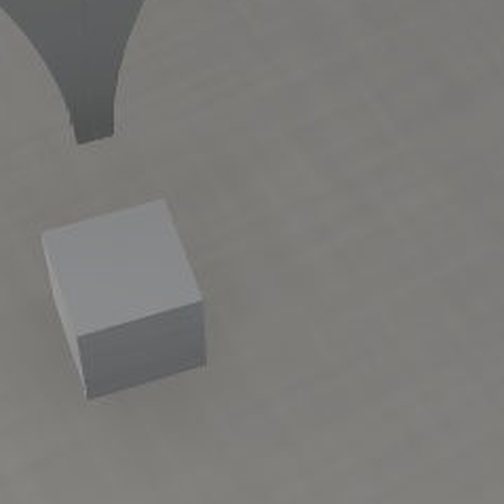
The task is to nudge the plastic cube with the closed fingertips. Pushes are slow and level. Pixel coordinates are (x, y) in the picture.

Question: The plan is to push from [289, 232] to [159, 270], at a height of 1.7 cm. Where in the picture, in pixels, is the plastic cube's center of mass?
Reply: [125, 300]

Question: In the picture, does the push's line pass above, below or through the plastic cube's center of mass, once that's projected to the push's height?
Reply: Through it

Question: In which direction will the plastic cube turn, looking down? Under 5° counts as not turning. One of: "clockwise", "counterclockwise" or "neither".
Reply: neither
